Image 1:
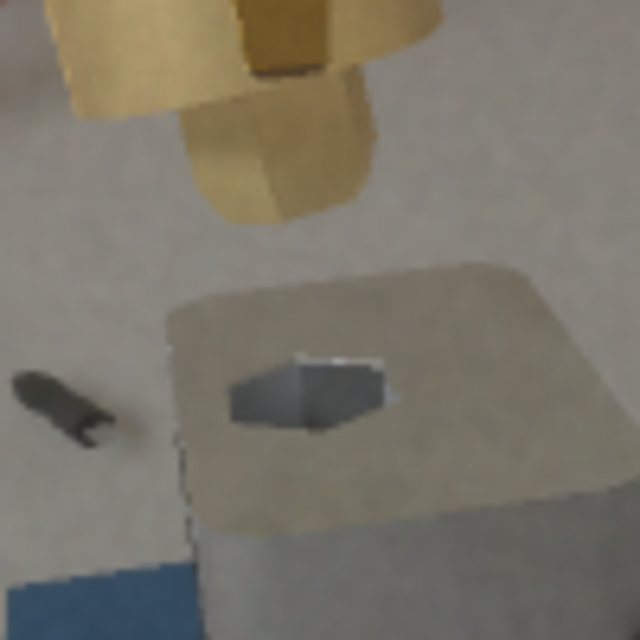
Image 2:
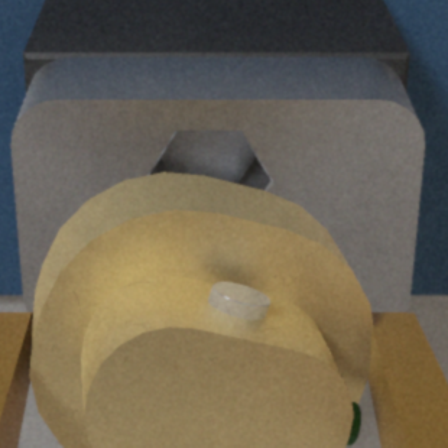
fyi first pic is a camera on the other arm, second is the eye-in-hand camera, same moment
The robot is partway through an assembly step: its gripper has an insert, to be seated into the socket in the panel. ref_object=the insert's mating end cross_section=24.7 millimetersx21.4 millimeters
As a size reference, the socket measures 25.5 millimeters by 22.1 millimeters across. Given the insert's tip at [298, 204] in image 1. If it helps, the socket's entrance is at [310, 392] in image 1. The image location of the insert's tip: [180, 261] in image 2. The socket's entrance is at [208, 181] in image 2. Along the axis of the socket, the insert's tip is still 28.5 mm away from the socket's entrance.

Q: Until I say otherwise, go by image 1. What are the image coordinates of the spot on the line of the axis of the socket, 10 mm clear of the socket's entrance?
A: [303, 324]
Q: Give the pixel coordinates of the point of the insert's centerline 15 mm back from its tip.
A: [270, 89]
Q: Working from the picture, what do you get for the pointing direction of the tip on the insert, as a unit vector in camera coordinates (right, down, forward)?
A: [0.23, 0.93, 0.30]
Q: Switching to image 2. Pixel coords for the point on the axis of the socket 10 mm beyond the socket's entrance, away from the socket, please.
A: [208, 206]
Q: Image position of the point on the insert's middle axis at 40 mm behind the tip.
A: [212, 383]
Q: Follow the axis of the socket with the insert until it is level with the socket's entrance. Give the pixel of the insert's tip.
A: [182, 183]
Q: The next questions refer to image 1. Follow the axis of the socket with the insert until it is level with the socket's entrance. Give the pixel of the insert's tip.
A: [318, 406]
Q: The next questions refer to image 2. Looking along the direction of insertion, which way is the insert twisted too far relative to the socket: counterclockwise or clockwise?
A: clockwise
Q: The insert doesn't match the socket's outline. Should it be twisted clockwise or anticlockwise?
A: anticlockwise
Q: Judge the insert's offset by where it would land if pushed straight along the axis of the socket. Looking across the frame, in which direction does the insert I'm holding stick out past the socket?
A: To the left.
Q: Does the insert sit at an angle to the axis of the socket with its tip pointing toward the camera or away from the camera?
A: away
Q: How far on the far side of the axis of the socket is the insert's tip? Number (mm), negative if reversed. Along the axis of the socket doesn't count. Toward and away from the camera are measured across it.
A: 0.5
